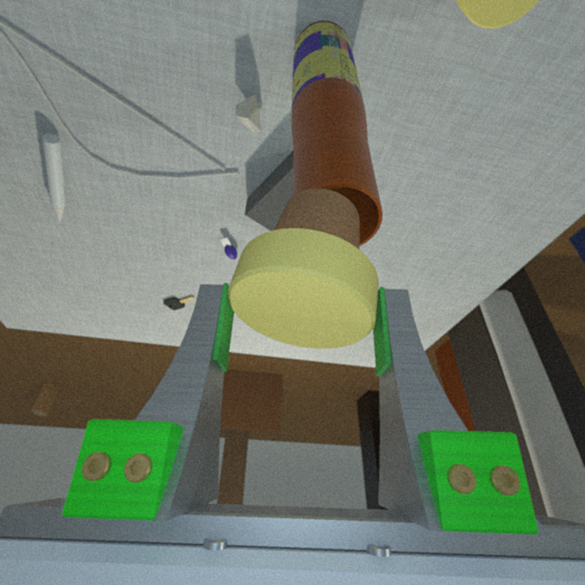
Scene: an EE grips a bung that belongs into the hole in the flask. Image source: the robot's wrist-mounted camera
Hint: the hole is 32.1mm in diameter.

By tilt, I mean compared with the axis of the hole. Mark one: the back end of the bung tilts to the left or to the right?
left

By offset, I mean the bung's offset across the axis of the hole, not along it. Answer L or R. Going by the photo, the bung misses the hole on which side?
L

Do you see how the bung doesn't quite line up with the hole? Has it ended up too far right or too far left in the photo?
It's ended up too far left.

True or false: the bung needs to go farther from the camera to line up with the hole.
True

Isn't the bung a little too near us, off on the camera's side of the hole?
Yes

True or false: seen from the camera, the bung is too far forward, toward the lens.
True
